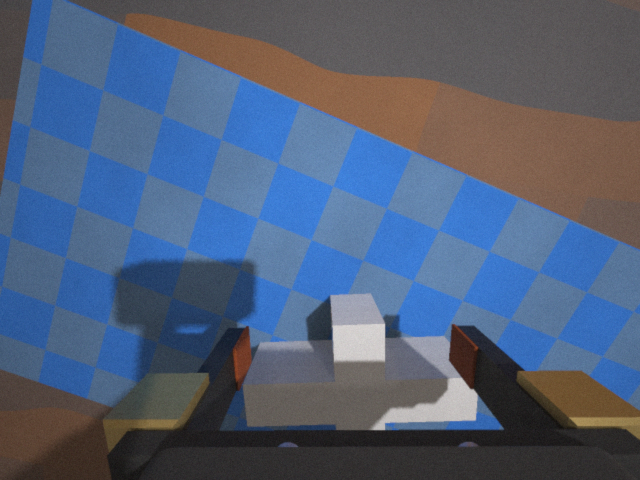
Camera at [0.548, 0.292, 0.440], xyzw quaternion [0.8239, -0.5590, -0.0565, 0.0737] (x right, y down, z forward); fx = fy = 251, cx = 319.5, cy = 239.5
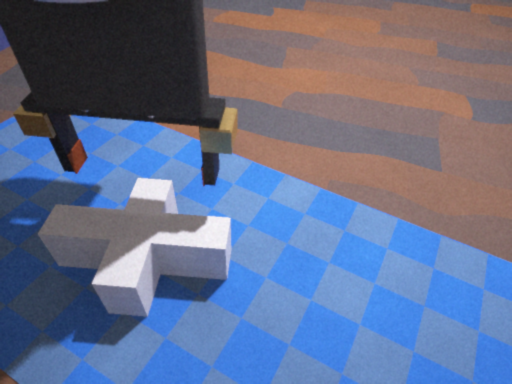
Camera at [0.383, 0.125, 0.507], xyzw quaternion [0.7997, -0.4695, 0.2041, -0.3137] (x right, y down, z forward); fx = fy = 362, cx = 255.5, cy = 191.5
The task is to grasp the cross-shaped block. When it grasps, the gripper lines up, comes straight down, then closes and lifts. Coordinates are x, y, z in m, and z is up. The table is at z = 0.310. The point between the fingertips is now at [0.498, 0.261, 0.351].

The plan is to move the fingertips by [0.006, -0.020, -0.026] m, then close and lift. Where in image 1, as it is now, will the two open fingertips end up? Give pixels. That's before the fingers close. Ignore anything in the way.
[308, 316] and [465, 315]

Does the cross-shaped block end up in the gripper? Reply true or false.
true

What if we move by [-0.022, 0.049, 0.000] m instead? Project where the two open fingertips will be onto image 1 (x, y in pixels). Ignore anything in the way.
[116, 348] and [312, 346]

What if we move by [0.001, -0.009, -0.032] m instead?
[284, 312] and [435, 310]

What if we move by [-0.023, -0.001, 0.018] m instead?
[216, 435] and [448, 434]

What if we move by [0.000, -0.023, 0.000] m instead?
[303, 363] and [501, 361]
